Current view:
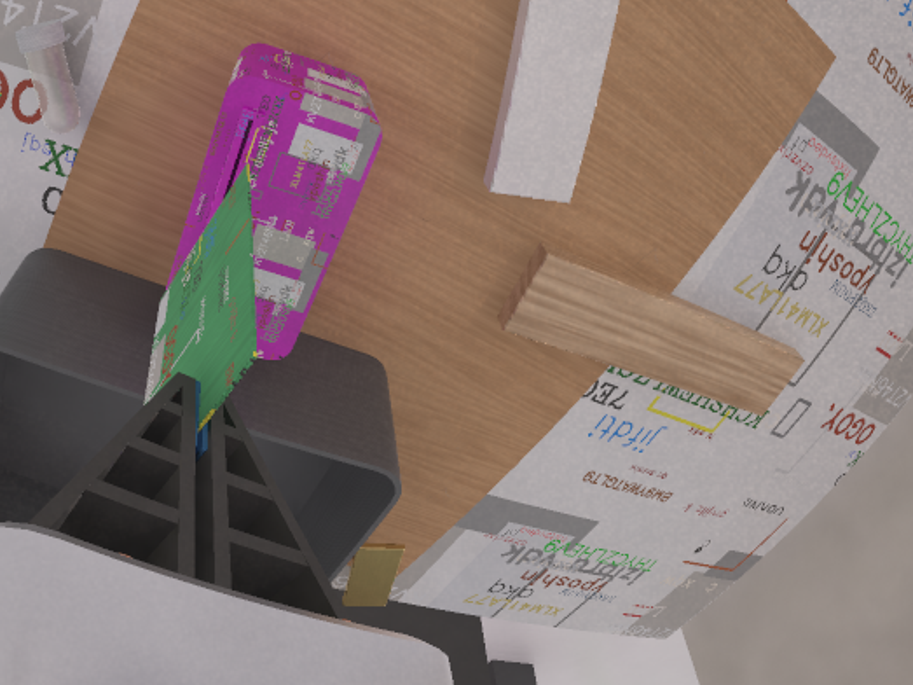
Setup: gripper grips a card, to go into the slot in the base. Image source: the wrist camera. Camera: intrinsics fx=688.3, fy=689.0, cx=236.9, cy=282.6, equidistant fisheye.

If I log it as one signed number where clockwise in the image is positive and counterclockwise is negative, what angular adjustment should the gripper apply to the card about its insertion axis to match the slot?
-13°
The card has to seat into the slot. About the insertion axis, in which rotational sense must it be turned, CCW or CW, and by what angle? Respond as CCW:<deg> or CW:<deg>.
CCW:13
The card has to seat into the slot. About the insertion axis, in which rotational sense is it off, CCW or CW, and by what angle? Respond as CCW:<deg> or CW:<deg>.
CW:13
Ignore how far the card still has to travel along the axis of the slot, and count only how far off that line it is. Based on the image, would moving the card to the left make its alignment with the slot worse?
Yes
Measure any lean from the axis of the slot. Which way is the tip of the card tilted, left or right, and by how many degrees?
Left, 5 degrees
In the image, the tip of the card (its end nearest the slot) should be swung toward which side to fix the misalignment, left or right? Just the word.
right
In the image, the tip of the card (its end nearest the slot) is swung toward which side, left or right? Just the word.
left
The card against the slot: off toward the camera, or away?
away
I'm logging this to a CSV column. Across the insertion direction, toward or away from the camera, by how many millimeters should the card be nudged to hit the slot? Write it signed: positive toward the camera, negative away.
7
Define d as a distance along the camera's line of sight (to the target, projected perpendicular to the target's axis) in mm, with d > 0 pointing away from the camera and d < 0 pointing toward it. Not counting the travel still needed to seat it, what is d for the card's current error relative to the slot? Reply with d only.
7
